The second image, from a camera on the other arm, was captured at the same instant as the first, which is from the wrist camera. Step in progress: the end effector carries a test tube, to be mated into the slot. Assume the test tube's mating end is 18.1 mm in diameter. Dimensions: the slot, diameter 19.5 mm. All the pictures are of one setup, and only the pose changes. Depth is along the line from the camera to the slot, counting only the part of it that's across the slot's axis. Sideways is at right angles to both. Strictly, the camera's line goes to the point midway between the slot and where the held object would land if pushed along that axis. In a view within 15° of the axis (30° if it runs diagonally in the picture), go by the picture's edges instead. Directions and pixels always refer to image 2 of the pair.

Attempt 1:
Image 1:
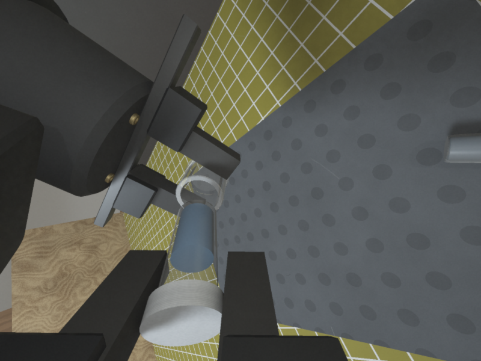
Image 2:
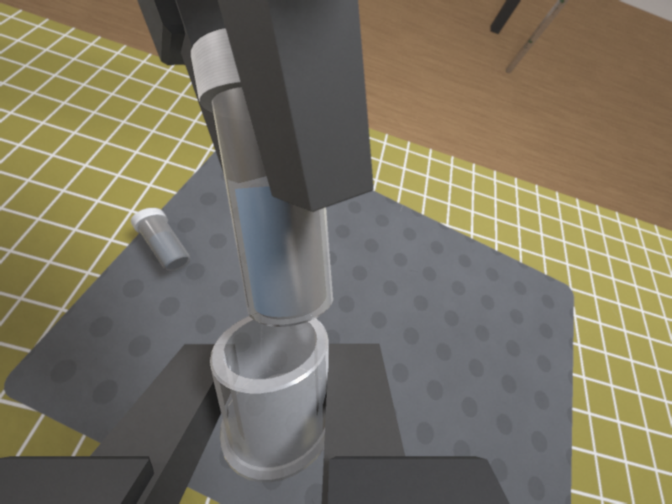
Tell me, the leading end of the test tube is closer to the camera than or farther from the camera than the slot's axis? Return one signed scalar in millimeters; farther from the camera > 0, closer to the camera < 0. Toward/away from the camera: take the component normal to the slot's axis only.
+1.8
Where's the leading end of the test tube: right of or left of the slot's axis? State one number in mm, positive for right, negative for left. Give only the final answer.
+4.9
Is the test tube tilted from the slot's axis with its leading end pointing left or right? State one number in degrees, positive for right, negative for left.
+2
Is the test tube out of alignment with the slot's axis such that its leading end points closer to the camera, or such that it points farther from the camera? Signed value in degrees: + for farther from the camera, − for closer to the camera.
-8
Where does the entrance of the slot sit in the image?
(272, 341)
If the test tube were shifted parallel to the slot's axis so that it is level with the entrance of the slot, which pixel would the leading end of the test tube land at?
(293, 331)
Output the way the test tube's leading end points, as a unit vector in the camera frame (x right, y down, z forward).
[0.07, 0.97, 0.24]

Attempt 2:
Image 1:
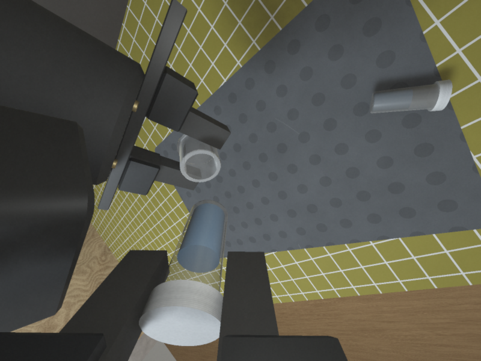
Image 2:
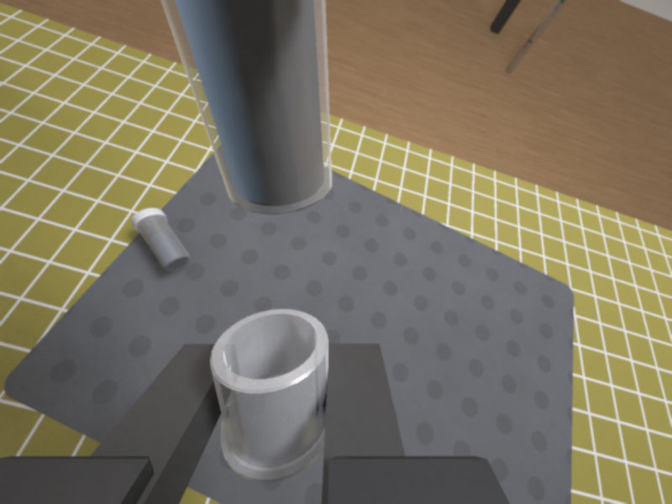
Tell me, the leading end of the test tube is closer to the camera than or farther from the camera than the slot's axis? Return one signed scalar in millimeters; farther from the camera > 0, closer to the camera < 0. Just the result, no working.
+1.8
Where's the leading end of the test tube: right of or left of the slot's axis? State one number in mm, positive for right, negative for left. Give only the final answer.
+4.7
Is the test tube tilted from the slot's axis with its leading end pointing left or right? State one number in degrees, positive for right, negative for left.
+7
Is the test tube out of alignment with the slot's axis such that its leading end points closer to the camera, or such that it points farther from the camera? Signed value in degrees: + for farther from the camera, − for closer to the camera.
+19
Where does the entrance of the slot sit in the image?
(272, 341)
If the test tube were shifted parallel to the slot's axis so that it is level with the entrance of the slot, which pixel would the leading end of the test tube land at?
(292, 332)
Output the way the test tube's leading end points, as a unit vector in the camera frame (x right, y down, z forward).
[0.02, 0.75, 0.66]

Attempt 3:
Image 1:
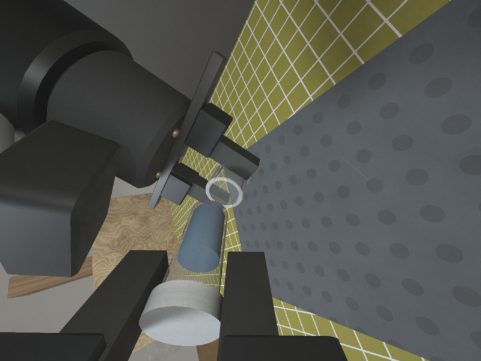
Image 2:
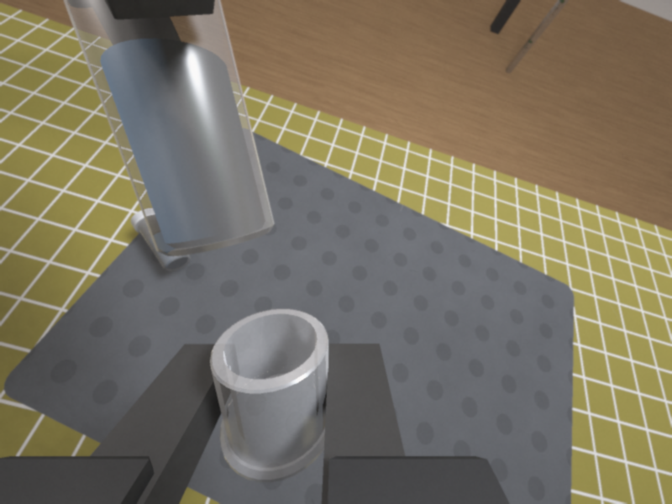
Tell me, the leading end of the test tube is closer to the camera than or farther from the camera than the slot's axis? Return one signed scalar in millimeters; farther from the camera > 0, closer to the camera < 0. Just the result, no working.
-1.1
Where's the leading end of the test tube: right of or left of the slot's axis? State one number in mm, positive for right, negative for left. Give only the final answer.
-6.3
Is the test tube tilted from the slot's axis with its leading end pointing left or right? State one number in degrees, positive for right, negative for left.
+7
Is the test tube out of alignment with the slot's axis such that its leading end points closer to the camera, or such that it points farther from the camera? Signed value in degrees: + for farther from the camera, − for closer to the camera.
-10
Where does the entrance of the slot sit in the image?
(272, 341)
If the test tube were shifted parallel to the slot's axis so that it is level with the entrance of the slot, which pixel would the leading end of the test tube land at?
(241, 352)
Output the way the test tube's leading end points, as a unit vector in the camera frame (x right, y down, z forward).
[0.18, 0.95, 0.24]

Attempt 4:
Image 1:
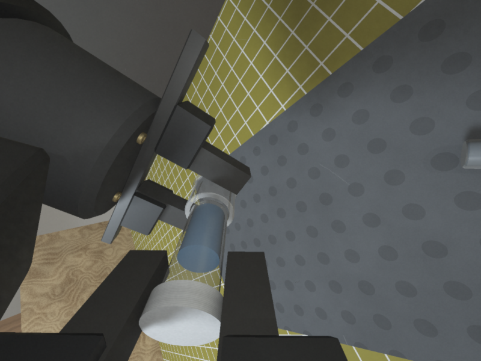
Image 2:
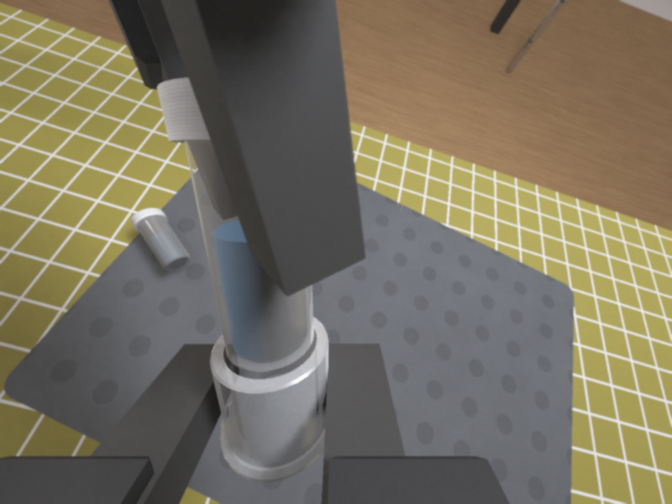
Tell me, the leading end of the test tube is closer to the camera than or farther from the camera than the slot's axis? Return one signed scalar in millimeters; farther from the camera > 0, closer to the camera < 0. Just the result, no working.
0.0
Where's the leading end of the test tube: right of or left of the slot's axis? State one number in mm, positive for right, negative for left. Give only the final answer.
0.0
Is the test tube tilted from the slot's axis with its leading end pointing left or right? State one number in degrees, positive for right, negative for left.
0
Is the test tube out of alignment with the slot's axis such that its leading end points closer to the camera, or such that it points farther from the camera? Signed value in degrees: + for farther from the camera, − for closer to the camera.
0
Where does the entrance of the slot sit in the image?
(272, 341)
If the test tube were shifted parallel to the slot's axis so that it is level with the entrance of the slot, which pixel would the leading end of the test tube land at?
(272, 341)
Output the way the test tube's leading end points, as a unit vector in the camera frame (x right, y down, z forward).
[0.00, 0.93, 0.36]

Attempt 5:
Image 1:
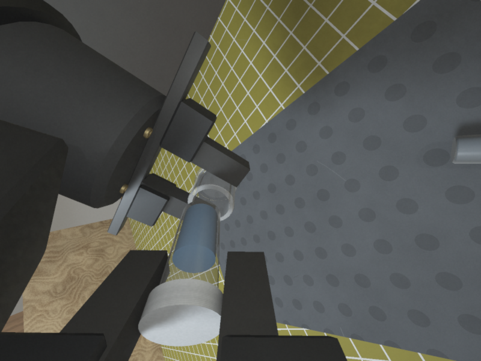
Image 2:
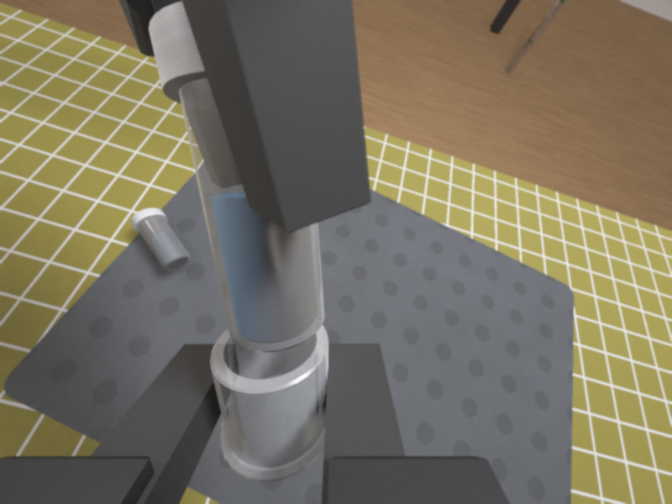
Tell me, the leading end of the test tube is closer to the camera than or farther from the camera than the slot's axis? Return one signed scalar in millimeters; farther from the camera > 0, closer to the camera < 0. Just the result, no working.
-3.1
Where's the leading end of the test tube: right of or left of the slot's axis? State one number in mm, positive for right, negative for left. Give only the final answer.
+1.8
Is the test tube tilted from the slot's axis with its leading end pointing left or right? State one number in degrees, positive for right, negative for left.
+2
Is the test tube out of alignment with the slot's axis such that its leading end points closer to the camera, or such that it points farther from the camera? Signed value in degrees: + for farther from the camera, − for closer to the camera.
-5
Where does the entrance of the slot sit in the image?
(272, 341)
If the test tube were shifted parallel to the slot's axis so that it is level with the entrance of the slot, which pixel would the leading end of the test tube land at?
(281, 349)
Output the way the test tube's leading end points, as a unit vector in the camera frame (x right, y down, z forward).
[0.05, 0.96, 0.29]
